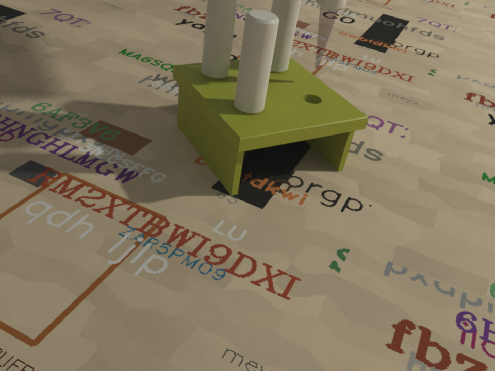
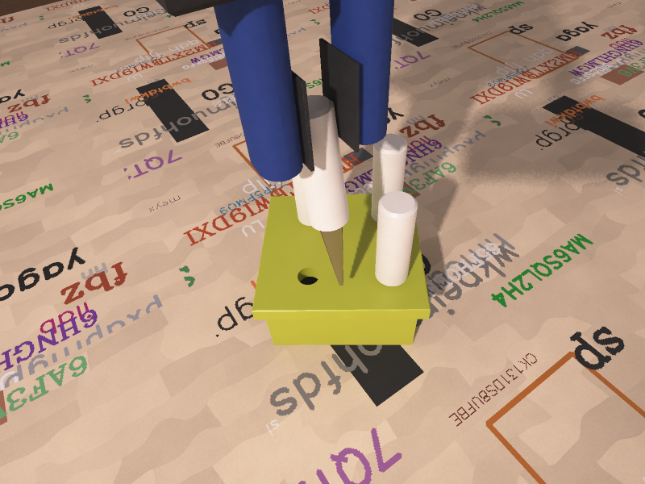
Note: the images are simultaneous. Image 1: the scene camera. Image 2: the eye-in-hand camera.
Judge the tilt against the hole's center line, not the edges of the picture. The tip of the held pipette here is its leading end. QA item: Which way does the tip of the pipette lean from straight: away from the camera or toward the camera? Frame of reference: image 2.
The tip leans 6° toward the camera.
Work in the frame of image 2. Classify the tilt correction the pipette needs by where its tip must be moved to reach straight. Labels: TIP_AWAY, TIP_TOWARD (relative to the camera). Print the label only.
TIP_AWAY
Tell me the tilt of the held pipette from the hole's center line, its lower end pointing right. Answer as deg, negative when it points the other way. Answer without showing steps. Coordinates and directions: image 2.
+4
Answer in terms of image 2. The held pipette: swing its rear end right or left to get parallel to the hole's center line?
Right
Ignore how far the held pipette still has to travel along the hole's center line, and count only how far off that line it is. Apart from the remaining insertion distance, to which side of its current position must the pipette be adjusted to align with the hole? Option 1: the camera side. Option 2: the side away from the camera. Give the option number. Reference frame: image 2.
2
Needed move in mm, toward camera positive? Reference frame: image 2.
-10.8 mm
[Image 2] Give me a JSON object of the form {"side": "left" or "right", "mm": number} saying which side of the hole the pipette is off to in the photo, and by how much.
{"side": "right", "mm": 11.8}
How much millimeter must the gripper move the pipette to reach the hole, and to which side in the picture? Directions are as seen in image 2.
11.8 mm to the left
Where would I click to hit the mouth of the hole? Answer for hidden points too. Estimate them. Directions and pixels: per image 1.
(312, 98)
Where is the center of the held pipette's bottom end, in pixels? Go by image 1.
(316, 67)
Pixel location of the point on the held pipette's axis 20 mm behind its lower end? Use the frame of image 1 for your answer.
(325, 26)
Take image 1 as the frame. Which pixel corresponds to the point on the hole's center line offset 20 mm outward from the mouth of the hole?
(322, 55)
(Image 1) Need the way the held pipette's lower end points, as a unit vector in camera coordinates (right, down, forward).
[-0.09, 0.72, 0.69]
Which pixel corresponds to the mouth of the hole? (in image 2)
(308, 276)
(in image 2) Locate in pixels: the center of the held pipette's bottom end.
(341, 284)
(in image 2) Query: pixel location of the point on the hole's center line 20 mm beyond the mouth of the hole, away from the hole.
(303, 241)
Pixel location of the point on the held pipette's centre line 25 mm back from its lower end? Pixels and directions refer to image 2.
(331, 231)
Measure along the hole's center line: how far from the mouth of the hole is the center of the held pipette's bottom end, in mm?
7.6 mm
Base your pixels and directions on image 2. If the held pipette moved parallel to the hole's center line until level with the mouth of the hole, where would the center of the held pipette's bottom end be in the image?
(341, 296)
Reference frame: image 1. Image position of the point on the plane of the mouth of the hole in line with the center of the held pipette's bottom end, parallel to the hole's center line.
(313, 83)
